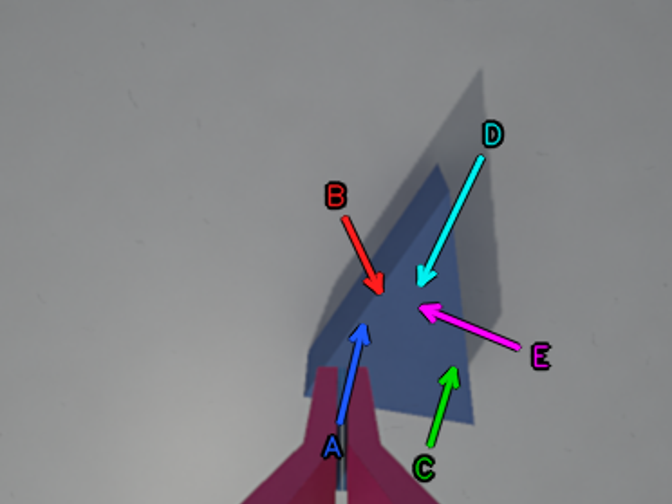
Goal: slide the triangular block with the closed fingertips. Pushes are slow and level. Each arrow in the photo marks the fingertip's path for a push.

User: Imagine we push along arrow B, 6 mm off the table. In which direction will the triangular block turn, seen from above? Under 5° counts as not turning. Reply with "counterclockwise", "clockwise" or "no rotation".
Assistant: no rotation
